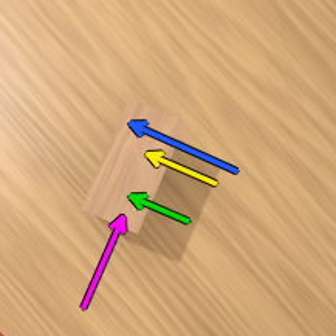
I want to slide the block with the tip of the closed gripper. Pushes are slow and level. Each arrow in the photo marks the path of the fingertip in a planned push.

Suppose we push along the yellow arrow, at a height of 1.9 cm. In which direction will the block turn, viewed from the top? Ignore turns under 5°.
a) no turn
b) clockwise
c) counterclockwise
c
